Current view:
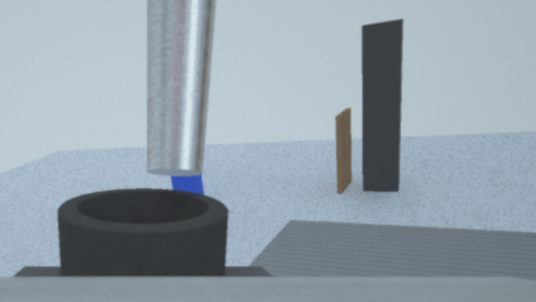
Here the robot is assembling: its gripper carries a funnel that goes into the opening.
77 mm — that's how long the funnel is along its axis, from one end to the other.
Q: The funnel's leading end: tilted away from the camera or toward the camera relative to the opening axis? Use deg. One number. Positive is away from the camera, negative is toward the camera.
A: -17.6
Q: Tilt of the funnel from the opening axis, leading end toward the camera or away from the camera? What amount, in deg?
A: toward, 17.6°
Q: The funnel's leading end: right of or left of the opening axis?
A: right
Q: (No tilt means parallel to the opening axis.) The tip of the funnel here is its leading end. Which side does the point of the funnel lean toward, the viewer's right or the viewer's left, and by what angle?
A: The viewer's left, 1.7°
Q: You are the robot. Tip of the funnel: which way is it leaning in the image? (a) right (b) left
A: b
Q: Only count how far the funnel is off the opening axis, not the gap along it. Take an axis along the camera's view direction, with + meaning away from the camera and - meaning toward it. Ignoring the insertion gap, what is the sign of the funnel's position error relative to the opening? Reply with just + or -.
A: +
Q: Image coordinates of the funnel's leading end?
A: (174, 172)
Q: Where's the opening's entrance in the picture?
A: (142, 205)
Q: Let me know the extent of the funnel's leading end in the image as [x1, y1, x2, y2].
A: [146, 168, 202, 176]
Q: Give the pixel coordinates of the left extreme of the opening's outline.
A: (77, 205)
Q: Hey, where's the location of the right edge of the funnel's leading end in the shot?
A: (202, 173)
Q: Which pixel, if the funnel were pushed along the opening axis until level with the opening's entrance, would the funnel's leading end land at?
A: (174, 193)
